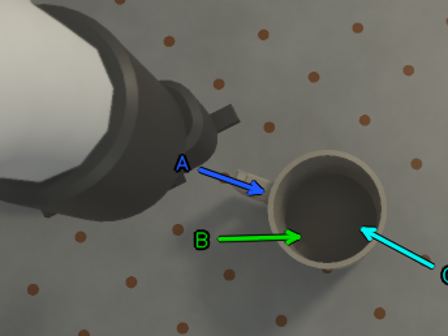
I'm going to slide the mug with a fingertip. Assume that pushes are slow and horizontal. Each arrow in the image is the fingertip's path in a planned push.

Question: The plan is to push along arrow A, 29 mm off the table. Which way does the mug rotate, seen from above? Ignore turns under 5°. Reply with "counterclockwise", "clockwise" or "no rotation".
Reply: no rotation

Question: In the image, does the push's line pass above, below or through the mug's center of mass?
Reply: Through it

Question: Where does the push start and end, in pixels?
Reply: From [200, 169] to [261, 191]
